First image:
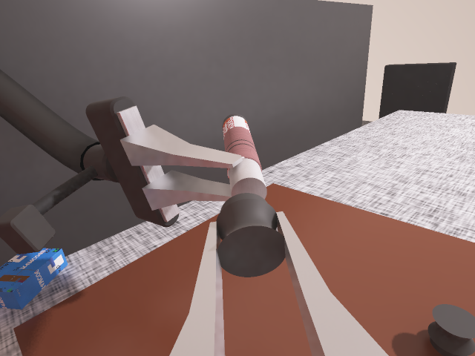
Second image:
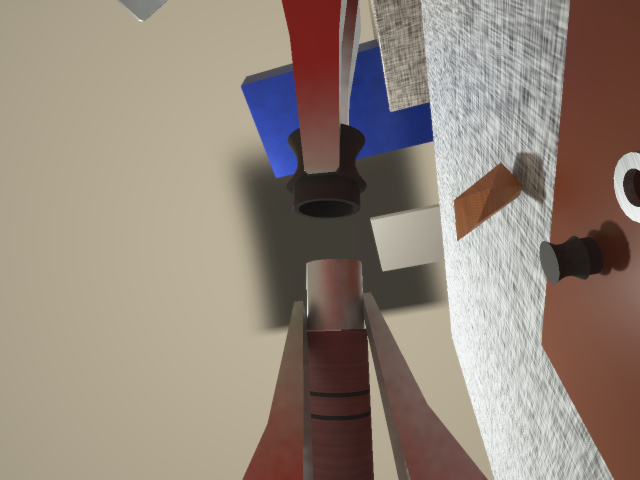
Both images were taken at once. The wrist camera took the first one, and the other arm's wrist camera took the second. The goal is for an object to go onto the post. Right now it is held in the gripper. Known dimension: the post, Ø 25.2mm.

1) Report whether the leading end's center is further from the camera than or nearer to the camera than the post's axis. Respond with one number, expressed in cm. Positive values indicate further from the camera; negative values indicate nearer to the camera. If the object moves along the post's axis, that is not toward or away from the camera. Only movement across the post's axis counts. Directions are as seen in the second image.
-0.50
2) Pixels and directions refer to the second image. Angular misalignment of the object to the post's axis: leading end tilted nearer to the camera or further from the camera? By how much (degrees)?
0.7° nearer
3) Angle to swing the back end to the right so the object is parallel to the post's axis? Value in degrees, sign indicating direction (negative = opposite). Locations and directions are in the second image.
-1.1
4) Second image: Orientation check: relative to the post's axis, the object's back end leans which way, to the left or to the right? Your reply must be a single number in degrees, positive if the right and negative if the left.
+1.1
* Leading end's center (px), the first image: (244, 213)
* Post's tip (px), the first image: (249, 193)
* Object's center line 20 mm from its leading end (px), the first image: (249, 235)
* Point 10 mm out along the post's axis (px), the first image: (250, 201)
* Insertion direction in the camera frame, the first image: [-0.08, -0.50, 0.86]
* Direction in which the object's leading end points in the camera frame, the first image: [-0.10, -0.52, 0.85]
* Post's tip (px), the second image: (334, 263)
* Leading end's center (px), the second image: (326, 209)
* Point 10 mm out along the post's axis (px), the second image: (333, 242)
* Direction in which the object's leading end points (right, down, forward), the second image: [0.00, 0.97, -0.23]
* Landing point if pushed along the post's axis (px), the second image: (327, 261)
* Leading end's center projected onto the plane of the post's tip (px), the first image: (241, 191)
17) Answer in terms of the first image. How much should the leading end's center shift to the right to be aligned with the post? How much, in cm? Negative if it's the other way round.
+0.52
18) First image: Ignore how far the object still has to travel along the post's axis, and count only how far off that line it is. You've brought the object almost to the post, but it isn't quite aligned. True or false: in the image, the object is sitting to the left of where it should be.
True
